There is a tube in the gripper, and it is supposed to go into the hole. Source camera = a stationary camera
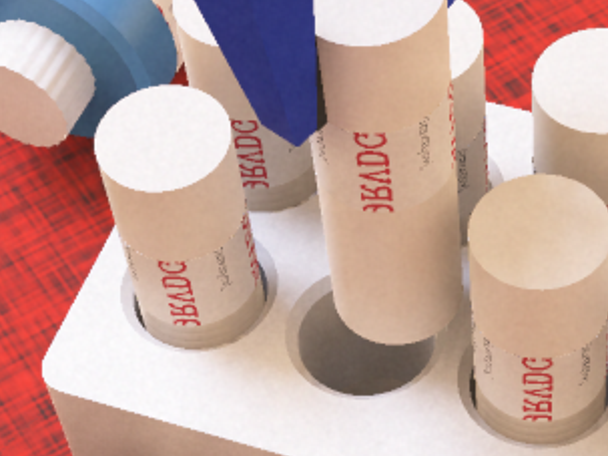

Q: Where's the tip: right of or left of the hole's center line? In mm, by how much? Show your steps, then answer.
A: Tip at (398,294), hole at (365,331)
Gap along the axis ≈ 6.0 mm
Pushed straight in, it lands at (400,315)
Its miss has a component of 36.6 px right
Scale that way ≈ 5.87 px/mm
Offset = 36.6 / 5.87 = 6.2 mm
So: 6.2 mm right
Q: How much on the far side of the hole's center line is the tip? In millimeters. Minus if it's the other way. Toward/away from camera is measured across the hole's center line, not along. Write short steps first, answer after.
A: Tip at (398,294), hole at (365,331)
Gap along the axis ≈ 6.0 mm
Pushed straight in, it lands at (400,315)
Its miss has a component of 11.6 px away from the camera
Scale that way ≈ 4.81 px/mm
Offset = 11.6 / 4.81 = 2.4 mm
So: 2.4
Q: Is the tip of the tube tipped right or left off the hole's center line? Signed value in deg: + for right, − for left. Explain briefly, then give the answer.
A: Tip at (398,294)
50 mm back along its center line: (378,95)
If it were straight, that would be at (378,95)
The difference has a component of 0.0 px right
At about 6.79 px/mm, that's 0.0 / 6.79 = 0.0 mm
Its rear end leans asin(0.0 / 50) = 0° that way
So: 0
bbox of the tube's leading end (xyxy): [340, 248, 456, 342]
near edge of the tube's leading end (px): (404,342)
